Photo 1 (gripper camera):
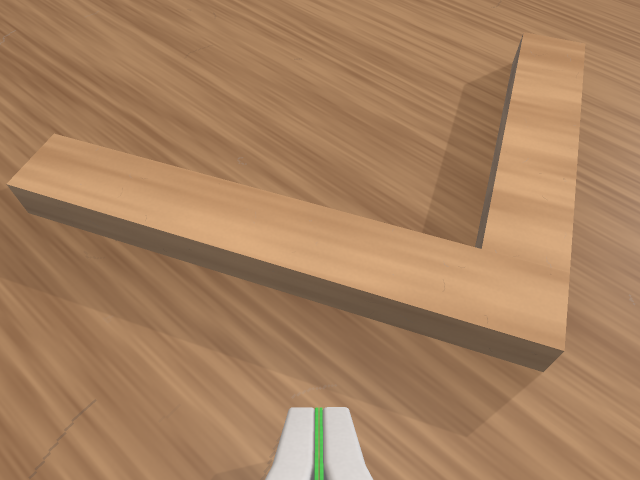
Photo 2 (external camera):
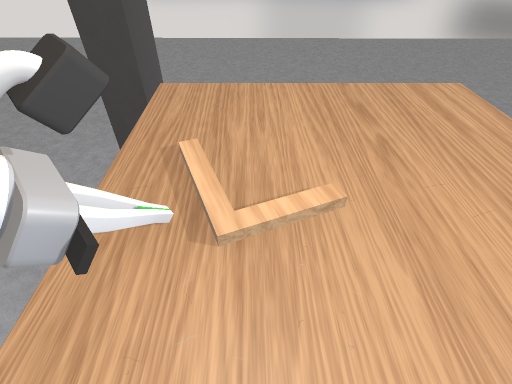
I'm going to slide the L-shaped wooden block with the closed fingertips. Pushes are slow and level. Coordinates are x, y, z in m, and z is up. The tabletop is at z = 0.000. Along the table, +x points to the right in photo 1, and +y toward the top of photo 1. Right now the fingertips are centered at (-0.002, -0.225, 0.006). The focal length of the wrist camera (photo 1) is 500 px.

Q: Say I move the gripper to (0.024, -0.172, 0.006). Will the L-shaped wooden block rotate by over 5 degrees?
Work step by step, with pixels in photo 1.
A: The push goes from (318, 427) to (413, 224).
In photo 1, it goes mostly up.
The center of mass is at (387, 198).
The push's line passes right of the center of mass.
Pushing up, right of the center of mass, turns it counterclockwise.
Answer: Yes.
